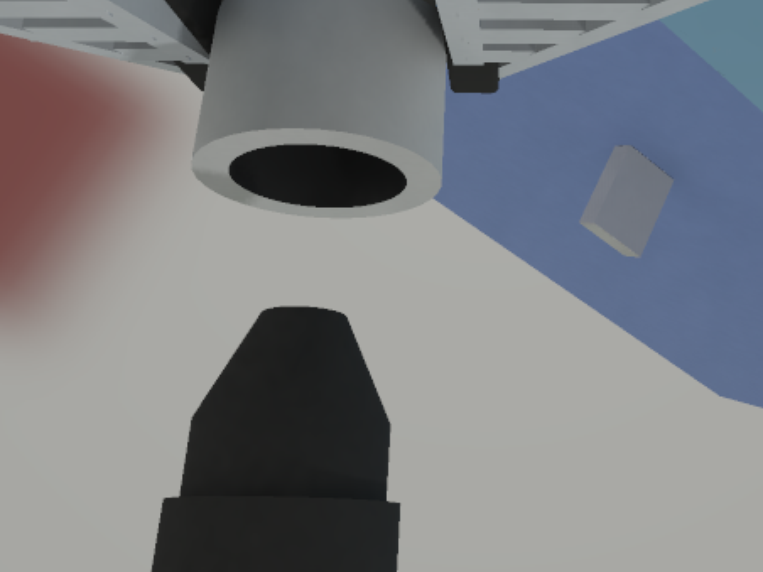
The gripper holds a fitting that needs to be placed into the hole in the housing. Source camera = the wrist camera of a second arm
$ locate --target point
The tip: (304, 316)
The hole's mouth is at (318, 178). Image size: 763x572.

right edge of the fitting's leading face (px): (347, 318)
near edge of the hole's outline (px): (322, 145)
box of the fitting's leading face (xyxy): [261, 306, 347, 325]
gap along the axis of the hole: 1.1 cm
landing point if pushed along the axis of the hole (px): (318, 179)
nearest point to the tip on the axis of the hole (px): (304, 315)
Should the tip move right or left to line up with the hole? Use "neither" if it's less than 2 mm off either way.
neither
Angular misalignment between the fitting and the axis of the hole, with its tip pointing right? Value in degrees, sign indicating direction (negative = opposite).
0
